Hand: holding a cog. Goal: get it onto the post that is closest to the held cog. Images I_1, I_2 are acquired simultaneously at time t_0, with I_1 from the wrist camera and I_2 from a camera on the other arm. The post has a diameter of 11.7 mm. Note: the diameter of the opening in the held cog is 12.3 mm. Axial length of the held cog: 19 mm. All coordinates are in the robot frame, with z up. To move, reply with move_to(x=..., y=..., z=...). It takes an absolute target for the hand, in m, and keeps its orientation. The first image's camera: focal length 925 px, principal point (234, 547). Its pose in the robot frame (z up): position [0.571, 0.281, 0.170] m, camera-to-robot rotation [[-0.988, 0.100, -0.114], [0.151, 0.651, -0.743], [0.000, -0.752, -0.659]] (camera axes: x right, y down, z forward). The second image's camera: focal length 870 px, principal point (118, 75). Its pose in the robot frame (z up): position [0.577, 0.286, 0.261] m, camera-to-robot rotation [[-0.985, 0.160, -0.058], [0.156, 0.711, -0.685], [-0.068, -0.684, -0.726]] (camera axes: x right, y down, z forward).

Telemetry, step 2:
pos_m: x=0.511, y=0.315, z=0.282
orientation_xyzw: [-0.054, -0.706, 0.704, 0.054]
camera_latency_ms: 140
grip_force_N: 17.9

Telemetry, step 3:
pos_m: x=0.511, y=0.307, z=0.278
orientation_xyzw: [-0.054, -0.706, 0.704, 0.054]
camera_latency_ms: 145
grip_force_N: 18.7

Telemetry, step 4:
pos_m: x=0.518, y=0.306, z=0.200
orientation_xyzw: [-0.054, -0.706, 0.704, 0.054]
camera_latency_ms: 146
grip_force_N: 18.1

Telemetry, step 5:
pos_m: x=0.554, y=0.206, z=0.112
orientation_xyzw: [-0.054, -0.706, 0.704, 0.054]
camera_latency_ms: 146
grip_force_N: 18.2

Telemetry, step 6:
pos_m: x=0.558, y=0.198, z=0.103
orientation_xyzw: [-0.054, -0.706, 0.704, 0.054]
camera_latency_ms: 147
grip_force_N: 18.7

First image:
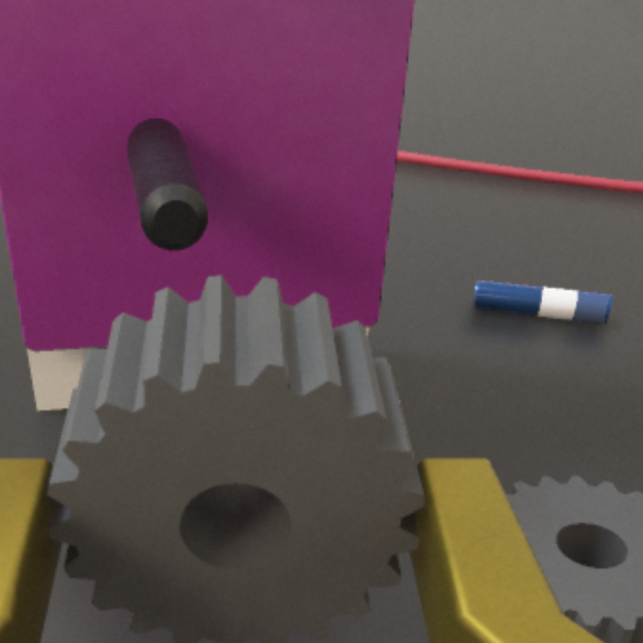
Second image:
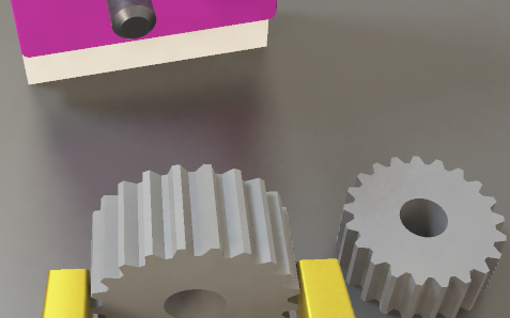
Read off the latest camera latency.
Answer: 147 ms
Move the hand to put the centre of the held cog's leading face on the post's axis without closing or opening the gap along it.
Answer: move_to(x=0.559, y=0.198, z=0.107)
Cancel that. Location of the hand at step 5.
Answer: x=0.554, y=0.206, z=0.112
